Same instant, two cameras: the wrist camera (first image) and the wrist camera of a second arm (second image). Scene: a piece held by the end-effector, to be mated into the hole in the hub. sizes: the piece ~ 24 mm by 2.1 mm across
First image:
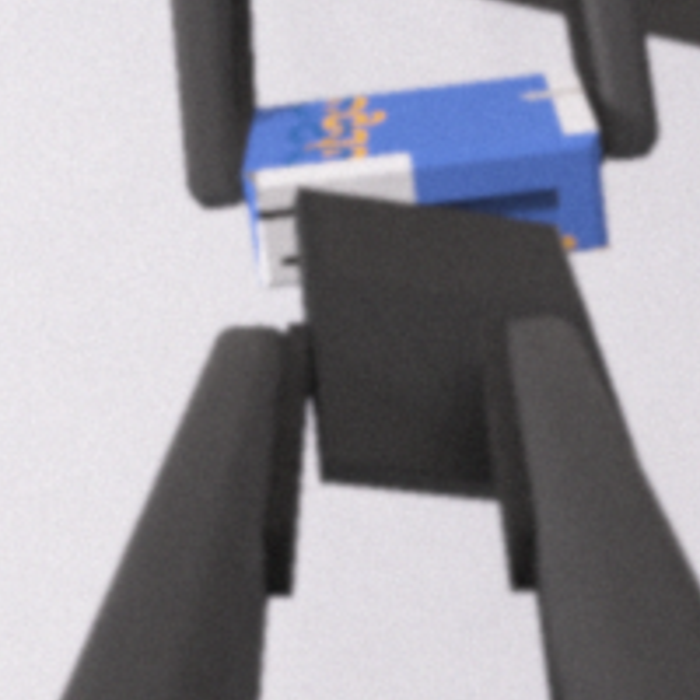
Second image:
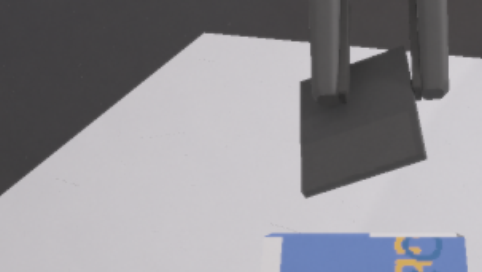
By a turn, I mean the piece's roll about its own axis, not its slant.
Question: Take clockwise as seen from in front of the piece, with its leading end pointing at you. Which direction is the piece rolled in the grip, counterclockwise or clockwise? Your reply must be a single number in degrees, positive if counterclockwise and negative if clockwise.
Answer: 16
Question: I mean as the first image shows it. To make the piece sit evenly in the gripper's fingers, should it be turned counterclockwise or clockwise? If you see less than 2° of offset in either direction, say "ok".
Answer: Counterclockwise
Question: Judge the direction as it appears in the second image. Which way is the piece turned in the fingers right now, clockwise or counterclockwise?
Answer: Counterclockwise
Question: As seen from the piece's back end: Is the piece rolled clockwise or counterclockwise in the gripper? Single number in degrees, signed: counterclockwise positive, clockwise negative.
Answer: -16
